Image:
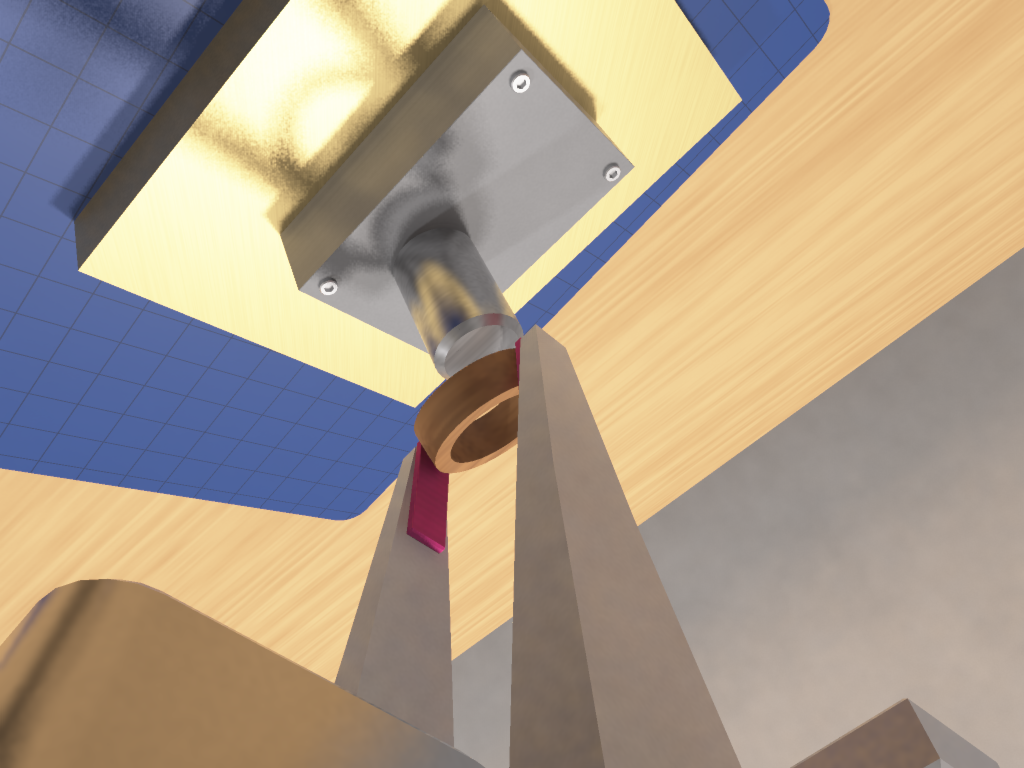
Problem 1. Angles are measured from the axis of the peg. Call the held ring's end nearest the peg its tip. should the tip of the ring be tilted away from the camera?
yes

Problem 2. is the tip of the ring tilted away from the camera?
no

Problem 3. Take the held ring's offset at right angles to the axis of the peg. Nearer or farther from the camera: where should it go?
farther

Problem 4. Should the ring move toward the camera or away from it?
away

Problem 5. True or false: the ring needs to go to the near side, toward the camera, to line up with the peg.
False

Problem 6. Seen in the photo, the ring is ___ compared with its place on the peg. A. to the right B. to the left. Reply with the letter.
B

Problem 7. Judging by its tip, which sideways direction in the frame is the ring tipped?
Left

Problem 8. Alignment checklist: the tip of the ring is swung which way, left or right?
left

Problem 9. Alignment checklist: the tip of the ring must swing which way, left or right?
right
